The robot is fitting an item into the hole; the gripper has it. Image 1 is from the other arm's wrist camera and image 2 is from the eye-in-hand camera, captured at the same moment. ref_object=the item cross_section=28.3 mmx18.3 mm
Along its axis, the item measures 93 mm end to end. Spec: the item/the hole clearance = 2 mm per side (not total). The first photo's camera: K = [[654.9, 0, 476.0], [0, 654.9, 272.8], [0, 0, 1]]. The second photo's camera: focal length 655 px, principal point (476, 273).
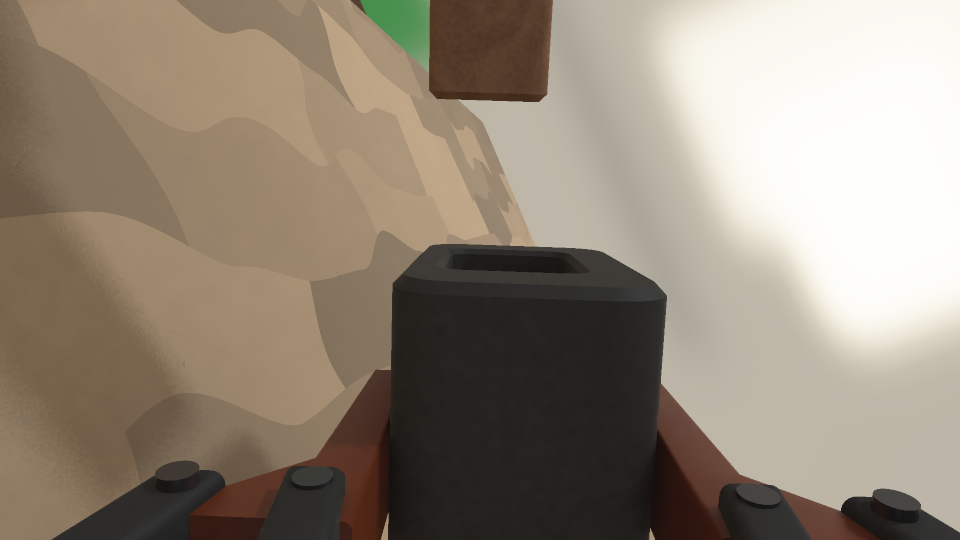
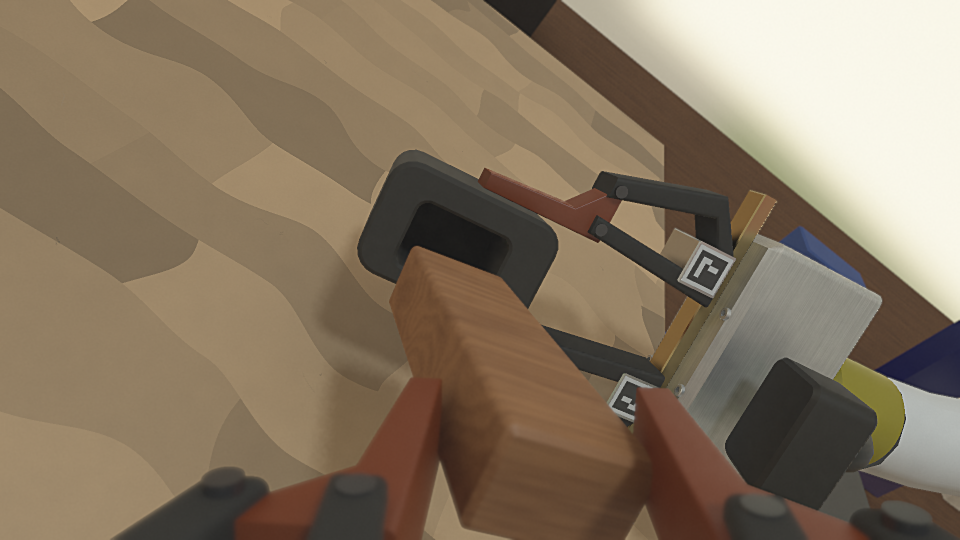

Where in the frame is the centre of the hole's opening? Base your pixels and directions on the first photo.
(510, 259)
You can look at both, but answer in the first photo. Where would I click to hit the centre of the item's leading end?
(485, 97)
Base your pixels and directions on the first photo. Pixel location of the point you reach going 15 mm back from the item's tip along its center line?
(488, 4)
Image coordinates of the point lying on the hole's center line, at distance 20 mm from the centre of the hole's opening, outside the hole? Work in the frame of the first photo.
(515, 144)
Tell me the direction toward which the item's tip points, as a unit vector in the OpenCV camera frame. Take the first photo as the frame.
[-0.03, 0.95, 0.30]
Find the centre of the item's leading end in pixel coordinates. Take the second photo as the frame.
(446, 290)
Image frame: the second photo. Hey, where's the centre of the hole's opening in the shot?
(453, 252)
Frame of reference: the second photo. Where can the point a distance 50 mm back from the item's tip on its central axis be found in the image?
(492, 371)
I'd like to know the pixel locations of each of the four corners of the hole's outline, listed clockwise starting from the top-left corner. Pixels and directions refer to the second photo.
(422, 199), (513, 243), (482, 303), (392, 262)
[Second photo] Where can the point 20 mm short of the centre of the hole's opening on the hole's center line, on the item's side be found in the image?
(456, 267)
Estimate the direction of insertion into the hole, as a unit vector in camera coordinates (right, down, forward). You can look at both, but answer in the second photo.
[-0.09, -0.25, 0.96]
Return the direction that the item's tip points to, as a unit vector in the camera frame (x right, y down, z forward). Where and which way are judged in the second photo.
[-0.24, -0.32, 0.92]
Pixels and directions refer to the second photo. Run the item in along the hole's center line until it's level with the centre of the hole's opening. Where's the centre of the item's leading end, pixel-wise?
(442, 265)
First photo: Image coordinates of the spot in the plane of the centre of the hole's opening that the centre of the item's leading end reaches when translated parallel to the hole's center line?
(479, 257)
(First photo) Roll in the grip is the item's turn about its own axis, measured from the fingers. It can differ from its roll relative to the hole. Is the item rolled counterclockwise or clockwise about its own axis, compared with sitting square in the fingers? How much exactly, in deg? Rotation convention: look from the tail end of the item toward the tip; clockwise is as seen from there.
clockwise, 24°
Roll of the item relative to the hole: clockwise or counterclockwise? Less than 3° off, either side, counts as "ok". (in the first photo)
ok
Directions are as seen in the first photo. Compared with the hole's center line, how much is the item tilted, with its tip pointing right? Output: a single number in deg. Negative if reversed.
0
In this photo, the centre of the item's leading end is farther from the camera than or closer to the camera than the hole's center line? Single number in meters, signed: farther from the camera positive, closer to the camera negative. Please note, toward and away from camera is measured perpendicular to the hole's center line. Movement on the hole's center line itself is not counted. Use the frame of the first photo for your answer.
0.0011
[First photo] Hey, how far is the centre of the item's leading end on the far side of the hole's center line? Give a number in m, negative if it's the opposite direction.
0.0011
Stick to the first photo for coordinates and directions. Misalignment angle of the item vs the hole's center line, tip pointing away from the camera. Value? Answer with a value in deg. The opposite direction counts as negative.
10
